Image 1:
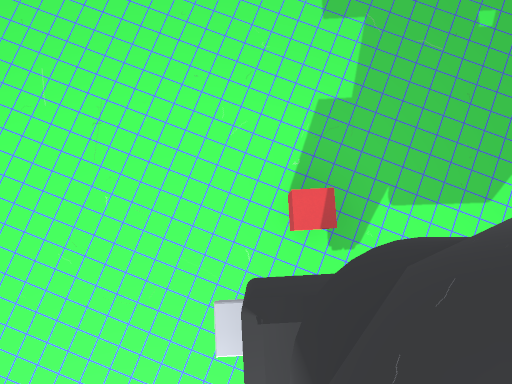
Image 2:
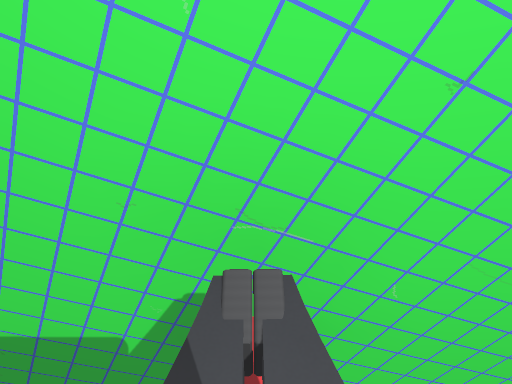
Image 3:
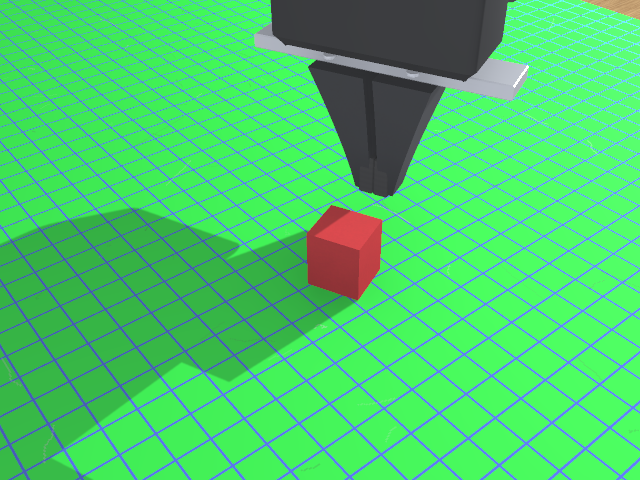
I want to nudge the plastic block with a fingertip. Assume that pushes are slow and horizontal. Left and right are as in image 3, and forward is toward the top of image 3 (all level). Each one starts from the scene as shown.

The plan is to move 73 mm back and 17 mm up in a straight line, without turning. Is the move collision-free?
No.

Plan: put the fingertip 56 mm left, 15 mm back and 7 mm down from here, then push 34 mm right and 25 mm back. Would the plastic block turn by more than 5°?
No.

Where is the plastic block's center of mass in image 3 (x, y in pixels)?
(344, 252)

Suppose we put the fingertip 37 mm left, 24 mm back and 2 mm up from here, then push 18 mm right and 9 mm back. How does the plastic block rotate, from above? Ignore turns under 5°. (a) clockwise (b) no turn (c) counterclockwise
a

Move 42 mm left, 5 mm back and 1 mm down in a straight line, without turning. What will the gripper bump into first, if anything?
Nothing

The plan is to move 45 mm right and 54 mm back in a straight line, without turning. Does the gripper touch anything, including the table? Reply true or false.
false
